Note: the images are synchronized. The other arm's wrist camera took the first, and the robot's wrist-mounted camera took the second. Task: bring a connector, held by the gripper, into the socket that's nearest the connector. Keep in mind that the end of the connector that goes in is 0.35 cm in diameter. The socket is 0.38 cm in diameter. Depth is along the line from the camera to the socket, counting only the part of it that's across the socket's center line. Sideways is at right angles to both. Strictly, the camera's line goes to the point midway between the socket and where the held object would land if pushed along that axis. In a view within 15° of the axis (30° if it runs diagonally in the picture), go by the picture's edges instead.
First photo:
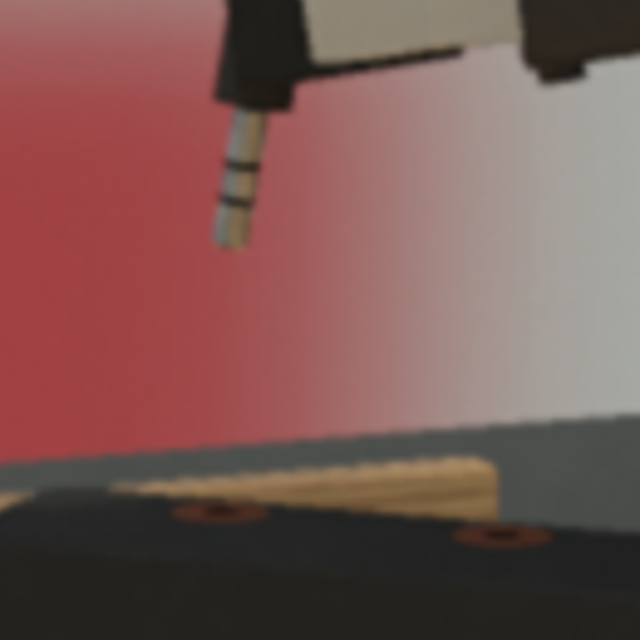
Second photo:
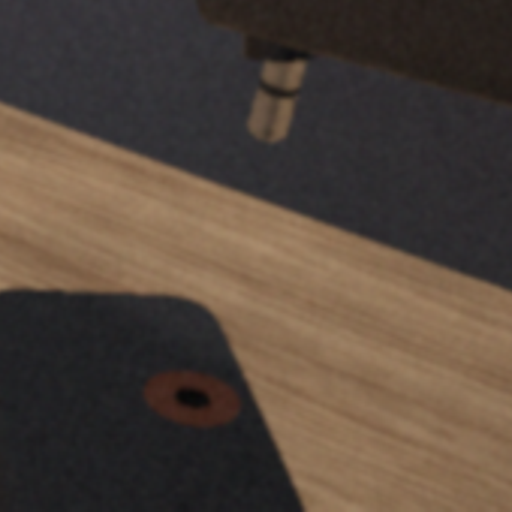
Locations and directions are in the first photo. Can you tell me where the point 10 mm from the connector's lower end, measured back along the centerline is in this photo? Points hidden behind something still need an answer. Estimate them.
[245, 146]
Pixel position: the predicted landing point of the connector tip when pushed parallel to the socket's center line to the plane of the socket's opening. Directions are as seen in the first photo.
[223, 510]
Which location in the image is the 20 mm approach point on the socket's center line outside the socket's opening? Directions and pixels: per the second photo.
[245, 197]
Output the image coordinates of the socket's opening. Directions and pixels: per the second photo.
[192, 398]
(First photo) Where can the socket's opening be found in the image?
[221, 511]
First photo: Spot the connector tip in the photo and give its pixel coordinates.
[228, 247]
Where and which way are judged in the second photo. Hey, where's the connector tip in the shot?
[265, 133]
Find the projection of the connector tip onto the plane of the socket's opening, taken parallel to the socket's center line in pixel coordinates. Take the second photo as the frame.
[198, 398]
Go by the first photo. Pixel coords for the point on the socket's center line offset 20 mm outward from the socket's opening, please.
[225, 307]
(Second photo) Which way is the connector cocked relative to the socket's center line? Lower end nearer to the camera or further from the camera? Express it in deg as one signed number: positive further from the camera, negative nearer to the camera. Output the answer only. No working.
8
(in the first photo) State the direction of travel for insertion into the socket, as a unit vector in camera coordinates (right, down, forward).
[-0.03, 1.00, 0.07]
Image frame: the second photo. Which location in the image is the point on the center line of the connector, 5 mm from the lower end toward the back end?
[280, 80]
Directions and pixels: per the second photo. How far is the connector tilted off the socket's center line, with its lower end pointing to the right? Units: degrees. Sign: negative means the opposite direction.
-4
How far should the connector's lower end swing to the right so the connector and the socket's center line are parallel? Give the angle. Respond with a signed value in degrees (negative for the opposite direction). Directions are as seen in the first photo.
8
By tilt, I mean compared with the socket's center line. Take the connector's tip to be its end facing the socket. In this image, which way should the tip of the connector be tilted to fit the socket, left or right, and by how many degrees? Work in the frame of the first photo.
Right, 8 degrees
